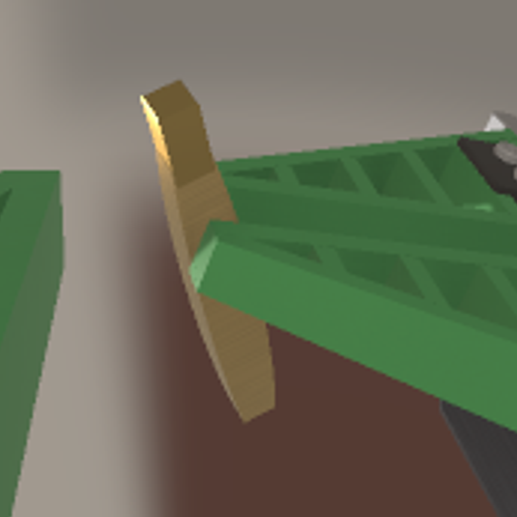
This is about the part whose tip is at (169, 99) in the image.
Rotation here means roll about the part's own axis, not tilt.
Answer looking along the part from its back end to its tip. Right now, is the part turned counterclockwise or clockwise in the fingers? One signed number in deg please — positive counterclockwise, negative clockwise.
-10

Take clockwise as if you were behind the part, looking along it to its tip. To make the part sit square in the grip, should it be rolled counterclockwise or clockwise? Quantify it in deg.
10 degrees counterclockwise

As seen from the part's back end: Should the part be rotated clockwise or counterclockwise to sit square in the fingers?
counterclockwise
